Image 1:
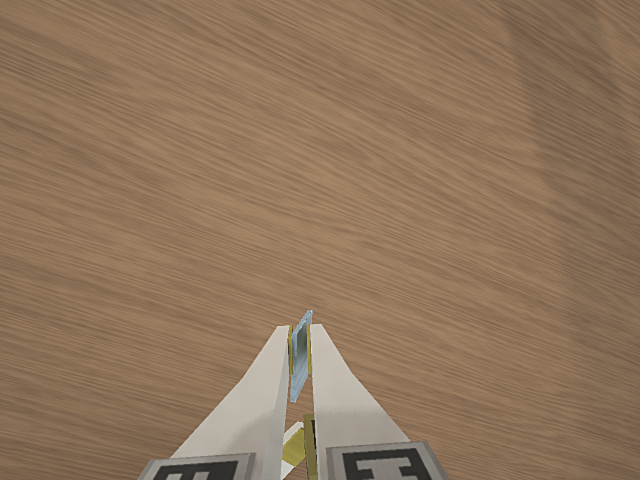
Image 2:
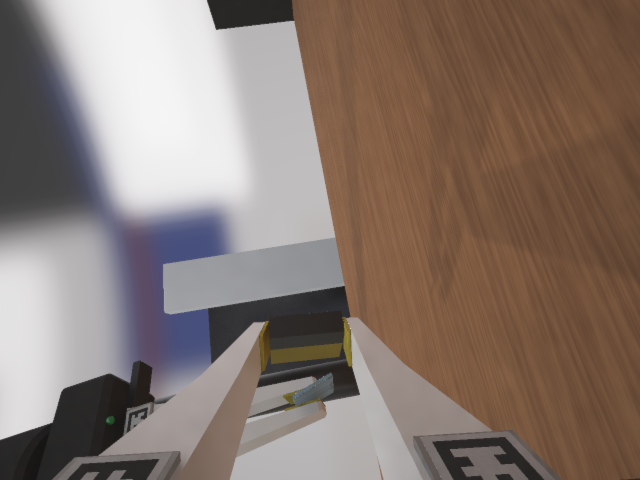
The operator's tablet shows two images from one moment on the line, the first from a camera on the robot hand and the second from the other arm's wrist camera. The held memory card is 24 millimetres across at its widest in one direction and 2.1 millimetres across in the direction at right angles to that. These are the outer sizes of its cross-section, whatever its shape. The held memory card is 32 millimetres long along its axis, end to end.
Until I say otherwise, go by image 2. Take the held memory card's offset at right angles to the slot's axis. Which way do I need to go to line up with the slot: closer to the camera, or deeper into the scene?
Deeper into the scene.
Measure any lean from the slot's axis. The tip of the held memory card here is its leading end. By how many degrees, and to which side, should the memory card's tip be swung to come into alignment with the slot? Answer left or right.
6 degrees, right
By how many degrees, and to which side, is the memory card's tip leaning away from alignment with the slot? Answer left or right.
6 degrees, left
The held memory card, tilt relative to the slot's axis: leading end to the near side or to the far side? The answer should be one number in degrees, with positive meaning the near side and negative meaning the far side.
6
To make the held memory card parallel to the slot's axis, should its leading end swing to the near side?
no
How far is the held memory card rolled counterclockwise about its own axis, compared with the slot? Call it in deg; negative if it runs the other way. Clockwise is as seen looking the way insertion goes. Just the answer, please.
-21
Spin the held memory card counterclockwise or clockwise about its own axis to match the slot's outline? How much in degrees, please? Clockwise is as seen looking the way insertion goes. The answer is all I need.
21° counterclockwise
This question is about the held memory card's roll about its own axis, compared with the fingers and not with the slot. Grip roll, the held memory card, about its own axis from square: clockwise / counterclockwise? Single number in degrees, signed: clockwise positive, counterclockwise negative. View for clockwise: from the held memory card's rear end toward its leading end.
17
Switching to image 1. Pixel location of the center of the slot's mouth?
(316, 440)
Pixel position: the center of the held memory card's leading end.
(300, 385)
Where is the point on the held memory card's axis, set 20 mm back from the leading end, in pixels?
(302, 345)
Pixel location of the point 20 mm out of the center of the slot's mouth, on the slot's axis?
(315, 408)
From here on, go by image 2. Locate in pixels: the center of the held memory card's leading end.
(312, 385)
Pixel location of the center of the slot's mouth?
(304, 350)
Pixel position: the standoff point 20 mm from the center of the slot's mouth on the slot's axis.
(302, 368)
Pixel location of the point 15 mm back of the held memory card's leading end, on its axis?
(314, 393)
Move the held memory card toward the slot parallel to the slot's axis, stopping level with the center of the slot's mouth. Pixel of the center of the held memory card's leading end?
(316, 360)
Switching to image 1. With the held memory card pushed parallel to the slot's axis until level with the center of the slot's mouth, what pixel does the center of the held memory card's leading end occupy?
(303, 433)
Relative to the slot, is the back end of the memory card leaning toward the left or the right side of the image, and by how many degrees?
Toward the right side, 4 degrees
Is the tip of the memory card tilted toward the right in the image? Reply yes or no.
no
